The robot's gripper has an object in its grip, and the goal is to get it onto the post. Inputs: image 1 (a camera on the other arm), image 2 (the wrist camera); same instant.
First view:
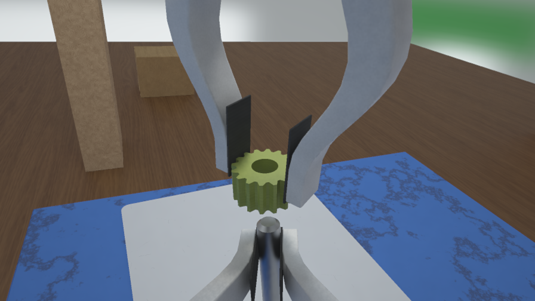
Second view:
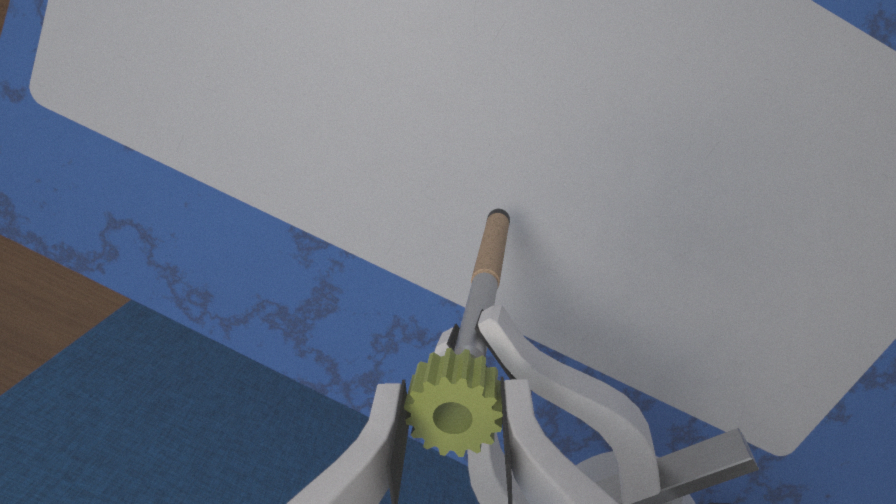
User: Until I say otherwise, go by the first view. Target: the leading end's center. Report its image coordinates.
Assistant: [265, 193]
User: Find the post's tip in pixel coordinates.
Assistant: [268, 221]
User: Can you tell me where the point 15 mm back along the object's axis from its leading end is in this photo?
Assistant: [264, 166]
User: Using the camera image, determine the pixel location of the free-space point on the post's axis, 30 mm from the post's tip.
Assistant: [264, 169]
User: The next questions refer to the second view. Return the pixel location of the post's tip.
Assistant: [468, 362]
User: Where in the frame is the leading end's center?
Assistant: [457, 387]
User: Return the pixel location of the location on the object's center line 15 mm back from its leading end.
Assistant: [452, 417]
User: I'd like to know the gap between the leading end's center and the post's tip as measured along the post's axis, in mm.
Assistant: 15.8 mm
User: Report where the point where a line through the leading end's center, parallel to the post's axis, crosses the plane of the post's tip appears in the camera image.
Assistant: [463, 359]
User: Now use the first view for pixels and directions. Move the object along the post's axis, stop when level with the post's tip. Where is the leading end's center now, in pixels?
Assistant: [266, 219]
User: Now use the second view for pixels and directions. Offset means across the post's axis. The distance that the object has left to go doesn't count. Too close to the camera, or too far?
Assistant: Too close.
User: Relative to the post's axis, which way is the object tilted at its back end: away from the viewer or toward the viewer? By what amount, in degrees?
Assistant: Toward, 1°
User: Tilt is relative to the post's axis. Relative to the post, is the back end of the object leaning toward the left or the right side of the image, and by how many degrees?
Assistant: Toward the right side, 3 degrees
